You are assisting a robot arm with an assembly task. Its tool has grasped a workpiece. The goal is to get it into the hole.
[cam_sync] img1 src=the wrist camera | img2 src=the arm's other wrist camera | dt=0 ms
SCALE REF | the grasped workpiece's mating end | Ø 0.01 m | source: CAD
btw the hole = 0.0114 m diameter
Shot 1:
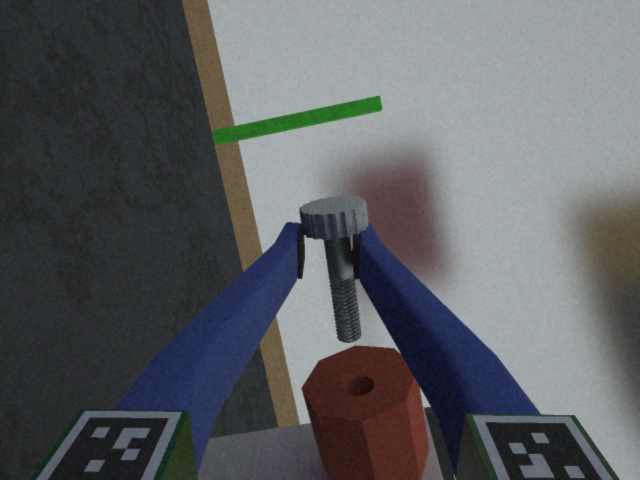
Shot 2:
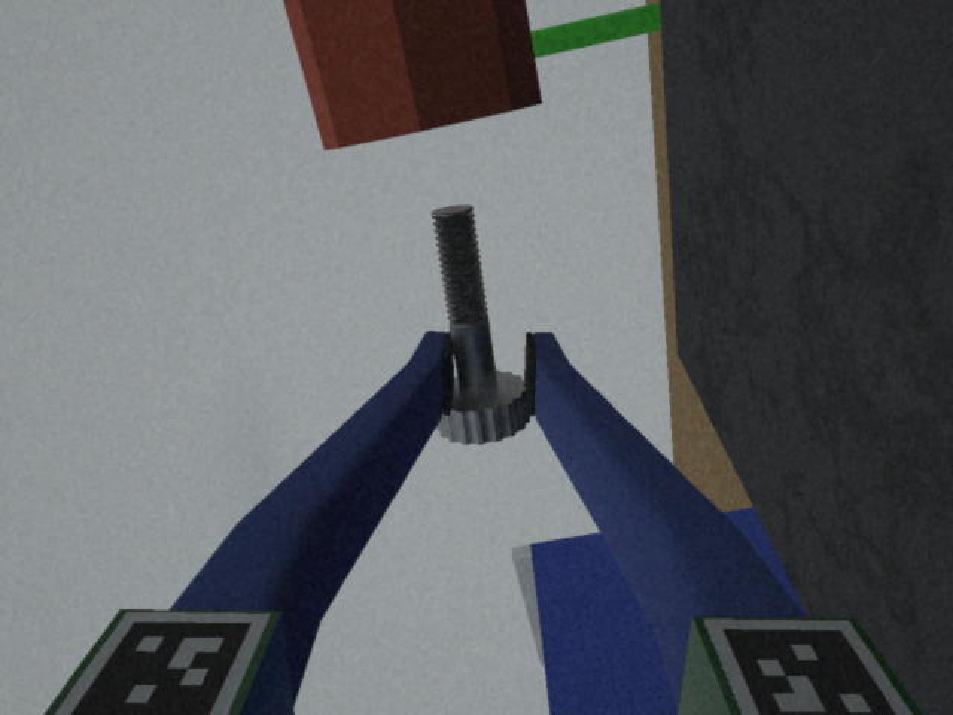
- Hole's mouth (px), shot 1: (360, 385)
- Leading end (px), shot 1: (349, 336)
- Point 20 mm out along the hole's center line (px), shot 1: (350, 343)
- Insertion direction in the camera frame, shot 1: [0.20, 0.91, 0.36]
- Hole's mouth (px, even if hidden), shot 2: (428, 128)
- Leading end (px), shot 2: (452, 208)
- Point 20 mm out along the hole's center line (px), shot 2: (449, 225)
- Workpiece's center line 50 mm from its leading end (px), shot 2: (481, 407)
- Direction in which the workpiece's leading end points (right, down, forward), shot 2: [-0.13, -0.91, -0.39]
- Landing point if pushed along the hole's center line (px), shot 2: (434, 126)
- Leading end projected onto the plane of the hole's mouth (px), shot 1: (357, 372)
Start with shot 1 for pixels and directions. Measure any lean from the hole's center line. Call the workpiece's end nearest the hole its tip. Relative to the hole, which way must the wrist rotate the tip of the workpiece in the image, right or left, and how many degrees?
Right, 4.1 degrees
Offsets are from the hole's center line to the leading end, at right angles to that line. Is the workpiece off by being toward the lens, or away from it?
Away from the lens, 8.2 mm.
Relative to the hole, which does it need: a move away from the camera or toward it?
toward
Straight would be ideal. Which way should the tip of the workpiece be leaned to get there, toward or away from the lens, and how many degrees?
Away from the lens, 1.7°
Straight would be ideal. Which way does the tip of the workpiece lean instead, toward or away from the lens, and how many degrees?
Toward the lens, 1.7°
